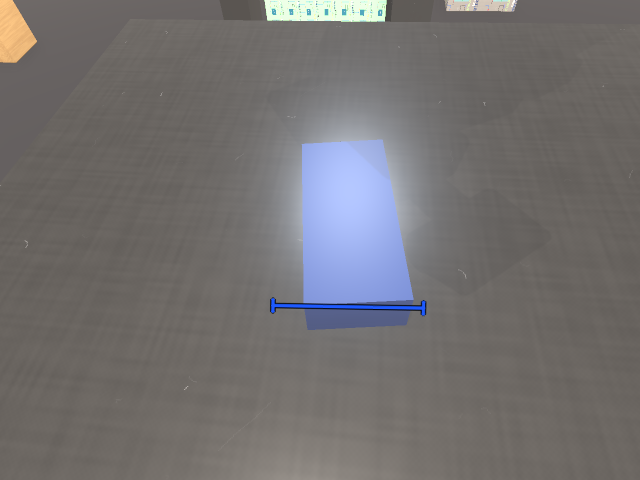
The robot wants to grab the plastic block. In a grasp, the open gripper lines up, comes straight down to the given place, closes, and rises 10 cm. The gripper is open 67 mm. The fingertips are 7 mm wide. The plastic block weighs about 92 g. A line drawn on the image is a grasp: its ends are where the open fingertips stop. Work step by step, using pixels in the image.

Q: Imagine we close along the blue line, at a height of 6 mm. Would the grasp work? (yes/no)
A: Open fingertips: [272, 305] and [423, 308]
Way in: clear.
The fingers overlap it by 17 mm from their tips.
Width at the pads: 43 mm
Once gripped, the pads press on it head-on.
Weight: about 92 g
Center of mass: [348, 225], 42 mm horizontally from the middle of where it's gripped
The pads can hold that.
Answer: yes
